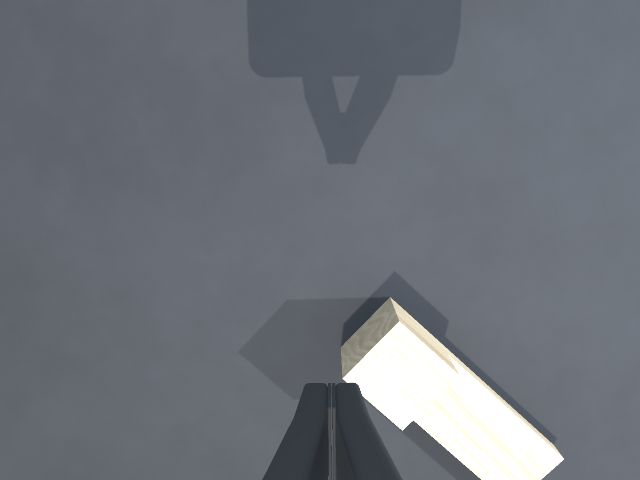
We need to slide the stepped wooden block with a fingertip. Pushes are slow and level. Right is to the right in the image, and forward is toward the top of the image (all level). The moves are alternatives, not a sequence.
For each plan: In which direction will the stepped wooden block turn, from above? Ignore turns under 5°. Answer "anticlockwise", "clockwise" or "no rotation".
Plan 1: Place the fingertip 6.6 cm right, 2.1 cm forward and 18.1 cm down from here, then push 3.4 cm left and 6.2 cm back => anticlockwise
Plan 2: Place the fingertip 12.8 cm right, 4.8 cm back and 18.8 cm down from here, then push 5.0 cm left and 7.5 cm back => clockwise
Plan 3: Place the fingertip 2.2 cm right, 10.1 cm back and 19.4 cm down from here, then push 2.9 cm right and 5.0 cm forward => clockwise
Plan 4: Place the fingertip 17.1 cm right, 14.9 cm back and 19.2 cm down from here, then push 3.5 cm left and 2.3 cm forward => no rotation
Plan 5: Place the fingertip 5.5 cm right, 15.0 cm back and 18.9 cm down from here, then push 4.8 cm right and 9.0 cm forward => anticlockwise
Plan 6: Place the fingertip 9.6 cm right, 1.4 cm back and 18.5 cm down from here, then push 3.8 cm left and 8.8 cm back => anticlockwise
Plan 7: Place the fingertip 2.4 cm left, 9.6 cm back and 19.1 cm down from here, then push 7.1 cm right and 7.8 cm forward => clockwise
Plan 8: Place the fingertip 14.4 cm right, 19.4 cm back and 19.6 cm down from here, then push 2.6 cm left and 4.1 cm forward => no rotation
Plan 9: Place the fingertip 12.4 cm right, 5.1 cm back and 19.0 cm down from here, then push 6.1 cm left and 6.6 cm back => clockwise
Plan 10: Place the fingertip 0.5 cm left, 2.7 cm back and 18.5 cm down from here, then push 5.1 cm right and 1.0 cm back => clockwise
